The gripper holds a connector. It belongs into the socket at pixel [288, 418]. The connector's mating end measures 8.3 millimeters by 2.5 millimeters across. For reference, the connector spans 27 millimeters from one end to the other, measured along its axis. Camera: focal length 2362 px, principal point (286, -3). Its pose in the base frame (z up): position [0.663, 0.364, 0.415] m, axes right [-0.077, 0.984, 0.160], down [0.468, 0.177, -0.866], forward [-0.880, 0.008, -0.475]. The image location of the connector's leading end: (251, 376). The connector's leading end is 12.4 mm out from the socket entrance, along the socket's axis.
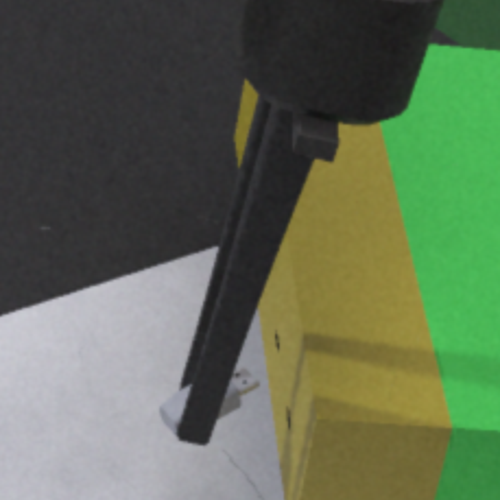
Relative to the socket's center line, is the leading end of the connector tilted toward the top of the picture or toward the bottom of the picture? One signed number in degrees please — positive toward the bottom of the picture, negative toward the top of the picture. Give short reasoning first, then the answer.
Leading end at (251, 376)
20 mm back along its center line: (189, 409)
If it were straight, that would be at (179, 371)
The difference has a component of 37.5 px toward the bottom of the picture
At about 3.74 px/mm, that's 37.5 / 3.74 = 10.0 mm
Its rear end leans asin(10.0 / 20) = 30° that way, so its leading end points toward the top of the picture
So: -30
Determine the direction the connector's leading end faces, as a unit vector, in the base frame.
[-0.59, 0.76, 0.28]
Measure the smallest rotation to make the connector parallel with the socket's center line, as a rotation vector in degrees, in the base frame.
[-17, -3, -27]
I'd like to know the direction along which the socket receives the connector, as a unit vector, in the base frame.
[-0.17, 0.99, 0.00]
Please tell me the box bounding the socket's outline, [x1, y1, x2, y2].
[286, 406, 290, 430]
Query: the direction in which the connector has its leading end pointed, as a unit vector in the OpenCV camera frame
[0.84, -0.39, 0.39]
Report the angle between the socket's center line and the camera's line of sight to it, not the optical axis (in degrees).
80°
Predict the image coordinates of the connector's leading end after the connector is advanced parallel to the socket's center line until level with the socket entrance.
(296, 379)
